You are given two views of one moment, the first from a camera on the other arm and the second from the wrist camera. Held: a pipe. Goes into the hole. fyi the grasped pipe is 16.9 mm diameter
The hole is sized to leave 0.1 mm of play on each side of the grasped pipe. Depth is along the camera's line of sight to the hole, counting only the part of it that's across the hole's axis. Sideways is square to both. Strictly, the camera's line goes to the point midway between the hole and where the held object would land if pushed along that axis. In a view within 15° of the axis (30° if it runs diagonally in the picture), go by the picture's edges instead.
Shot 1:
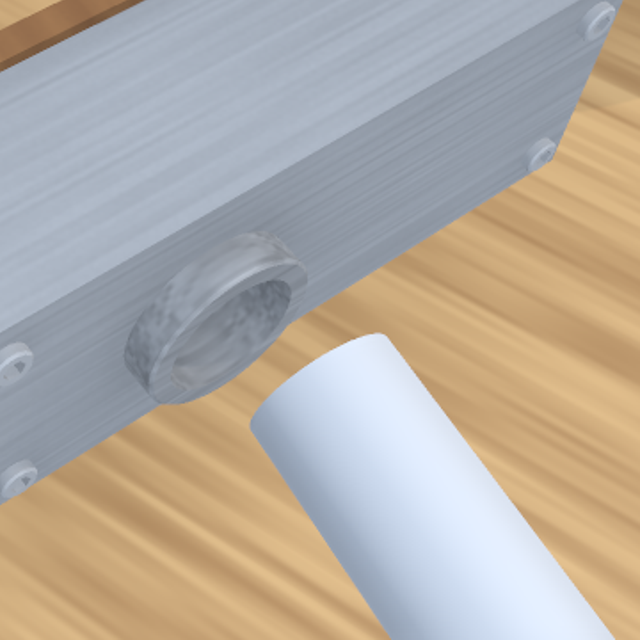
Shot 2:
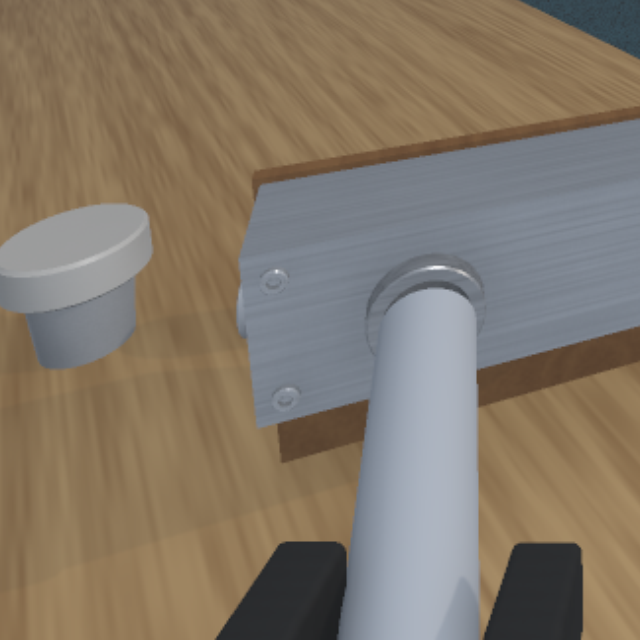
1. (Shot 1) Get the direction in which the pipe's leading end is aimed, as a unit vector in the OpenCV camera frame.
[-0.49, -0.75, 0.45]

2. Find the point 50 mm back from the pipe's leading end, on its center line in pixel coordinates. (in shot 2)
[410, 620]

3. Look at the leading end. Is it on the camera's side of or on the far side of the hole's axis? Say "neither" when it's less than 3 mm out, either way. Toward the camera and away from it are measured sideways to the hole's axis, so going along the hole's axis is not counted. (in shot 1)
camera's side

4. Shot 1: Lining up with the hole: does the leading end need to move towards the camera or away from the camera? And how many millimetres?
away, 6.8 mm

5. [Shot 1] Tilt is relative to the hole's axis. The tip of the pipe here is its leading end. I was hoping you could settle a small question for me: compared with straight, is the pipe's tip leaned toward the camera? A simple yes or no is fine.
Yes

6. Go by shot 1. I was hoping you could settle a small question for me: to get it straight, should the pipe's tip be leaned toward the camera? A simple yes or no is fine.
No

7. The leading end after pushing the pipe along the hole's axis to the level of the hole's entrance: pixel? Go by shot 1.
[239, 298]

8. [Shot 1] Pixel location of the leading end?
[319, 384]

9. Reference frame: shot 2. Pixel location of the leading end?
[428, 327]

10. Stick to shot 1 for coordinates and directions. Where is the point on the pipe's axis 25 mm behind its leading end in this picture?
[470, 597]

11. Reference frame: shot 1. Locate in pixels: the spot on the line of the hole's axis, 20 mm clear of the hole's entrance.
[352, 469]

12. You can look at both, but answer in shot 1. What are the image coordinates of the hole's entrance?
[231, 336]

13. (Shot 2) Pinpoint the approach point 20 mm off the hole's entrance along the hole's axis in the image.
[432, 392]

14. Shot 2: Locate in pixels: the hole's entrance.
[427, 320]

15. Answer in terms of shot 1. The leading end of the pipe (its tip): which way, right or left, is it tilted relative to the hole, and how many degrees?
Right, 7.2°

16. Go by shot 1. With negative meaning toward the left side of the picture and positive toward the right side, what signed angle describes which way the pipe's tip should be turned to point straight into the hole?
-7.2°

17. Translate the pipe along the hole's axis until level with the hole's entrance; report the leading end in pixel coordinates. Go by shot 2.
[425, 286]
